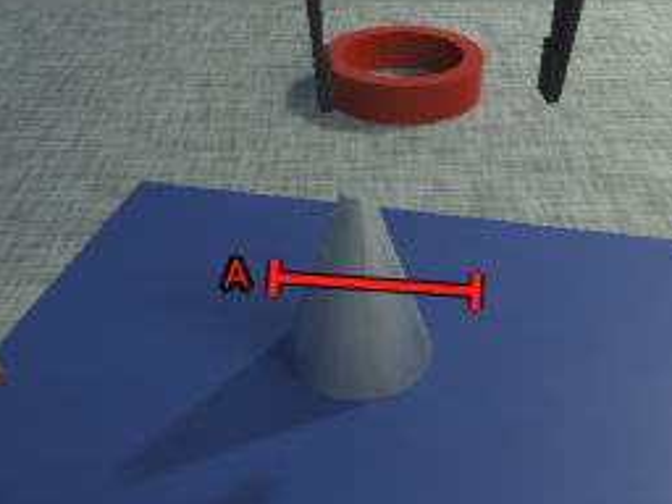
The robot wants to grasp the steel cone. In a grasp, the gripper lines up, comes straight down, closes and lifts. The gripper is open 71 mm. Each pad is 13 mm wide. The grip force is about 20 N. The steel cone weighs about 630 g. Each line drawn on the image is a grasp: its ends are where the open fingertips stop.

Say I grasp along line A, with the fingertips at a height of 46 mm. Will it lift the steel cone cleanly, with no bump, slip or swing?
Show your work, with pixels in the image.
Open fingertips: [273, 277] and [476, 291]
Way in: clear.
The fingers overlap it by 8 mm from their tips.
They only catch its edge, so the first finger pushes it aside.
Answer: No
